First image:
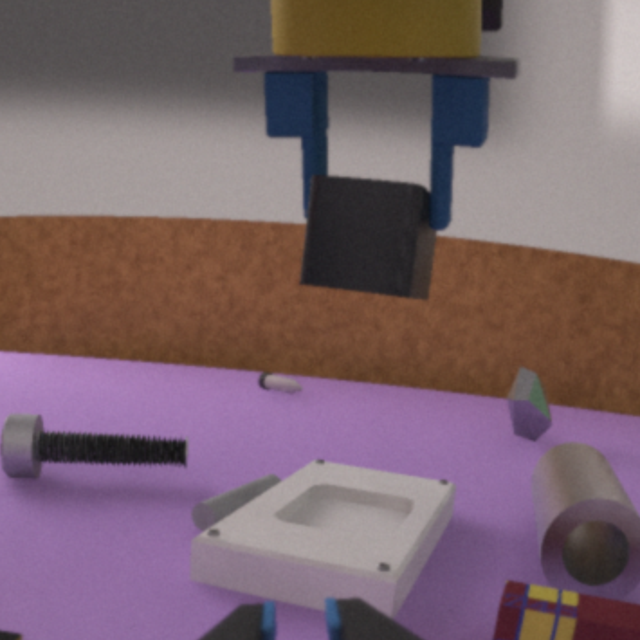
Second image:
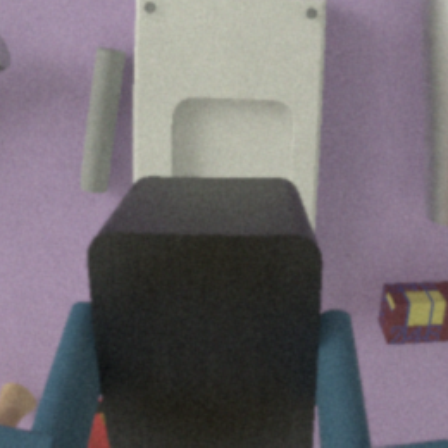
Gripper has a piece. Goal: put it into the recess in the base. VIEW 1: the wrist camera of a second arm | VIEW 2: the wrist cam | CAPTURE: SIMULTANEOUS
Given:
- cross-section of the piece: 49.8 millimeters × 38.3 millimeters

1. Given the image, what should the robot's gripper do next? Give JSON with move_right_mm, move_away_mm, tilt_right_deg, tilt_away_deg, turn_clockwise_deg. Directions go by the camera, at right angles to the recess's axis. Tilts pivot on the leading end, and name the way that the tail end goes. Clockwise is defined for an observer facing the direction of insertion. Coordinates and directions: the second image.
{"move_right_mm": -0.6, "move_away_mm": -3.4, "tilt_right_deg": -1, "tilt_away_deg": 2, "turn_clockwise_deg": 2}
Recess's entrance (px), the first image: (349, 508)
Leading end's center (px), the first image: (367, 292)
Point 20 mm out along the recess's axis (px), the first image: (354, 458)
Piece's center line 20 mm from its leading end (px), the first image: (374, 237)
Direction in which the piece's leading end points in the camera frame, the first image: [-0.11, 0.96, 0.26]
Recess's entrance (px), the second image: (231, 173)
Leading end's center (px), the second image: (215, 279)
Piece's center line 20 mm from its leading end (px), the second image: (210, 319)
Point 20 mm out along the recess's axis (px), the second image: (228, 189)
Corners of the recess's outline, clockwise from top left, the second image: (172, 96), (295, 100), (288, 245), (171, 240)
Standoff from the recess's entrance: 8.22 cm
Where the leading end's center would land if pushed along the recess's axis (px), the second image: (231, 182)
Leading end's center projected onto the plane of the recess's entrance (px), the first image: (346, 511)

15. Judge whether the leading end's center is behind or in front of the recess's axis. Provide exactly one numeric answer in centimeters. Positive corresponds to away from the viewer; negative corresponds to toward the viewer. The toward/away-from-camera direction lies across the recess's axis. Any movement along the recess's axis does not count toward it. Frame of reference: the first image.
-0.34
